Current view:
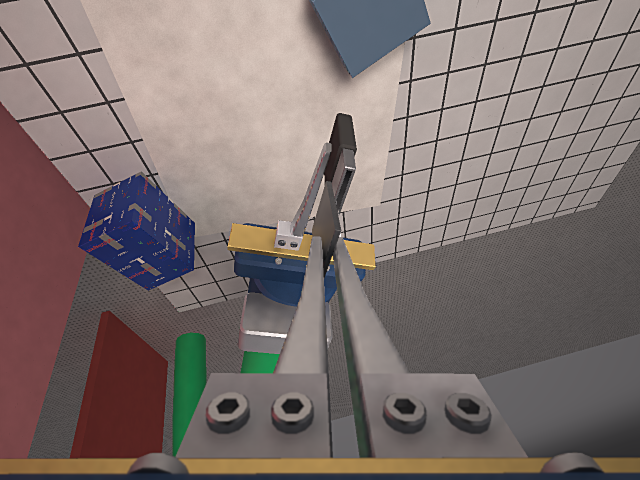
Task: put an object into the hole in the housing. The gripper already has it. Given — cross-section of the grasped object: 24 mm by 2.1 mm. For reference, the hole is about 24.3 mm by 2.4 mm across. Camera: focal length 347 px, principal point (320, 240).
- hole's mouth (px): (341, 193)
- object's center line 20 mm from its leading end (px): (325, 236)
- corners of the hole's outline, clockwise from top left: (346, 170), (352, 171), (337, 214), (332, 213)
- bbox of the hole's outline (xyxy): [332, 170, 352, 214]
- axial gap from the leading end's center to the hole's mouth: 10.6 mm
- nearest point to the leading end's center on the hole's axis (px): (343, 209)
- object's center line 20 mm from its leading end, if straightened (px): (321, 242)
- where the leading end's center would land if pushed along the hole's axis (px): (320, 190)
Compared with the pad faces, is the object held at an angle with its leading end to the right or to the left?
left
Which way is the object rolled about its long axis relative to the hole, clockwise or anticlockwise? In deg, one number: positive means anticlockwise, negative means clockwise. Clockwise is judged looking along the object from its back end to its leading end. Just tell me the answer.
-1.7
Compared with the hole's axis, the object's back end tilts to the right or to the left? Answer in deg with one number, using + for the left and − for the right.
-4.3
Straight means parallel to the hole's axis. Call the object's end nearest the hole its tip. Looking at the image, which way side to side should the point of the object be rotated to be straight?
Right
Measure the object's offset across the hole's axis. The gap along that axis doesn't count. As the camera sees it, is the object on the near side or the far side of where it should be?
the near side
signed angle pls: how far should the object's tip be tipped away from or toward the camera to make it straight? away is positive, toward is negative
-7.9°
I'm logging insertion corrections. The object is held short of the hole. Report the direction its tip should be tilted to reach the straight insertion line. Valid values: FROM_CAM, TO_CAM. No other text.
TO_CAM
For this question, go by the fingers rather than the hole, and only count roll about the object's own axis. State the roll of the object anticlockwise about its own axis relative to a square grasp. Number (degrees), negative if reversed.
-13.3
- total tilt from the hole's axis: 9.0°
